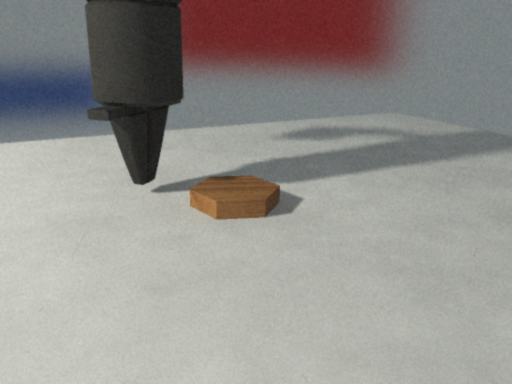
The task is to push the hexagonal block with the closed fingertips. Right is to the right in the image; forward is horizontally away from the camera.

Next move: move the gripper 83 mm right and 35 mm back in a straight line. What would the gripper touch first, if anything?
The hexagonal block
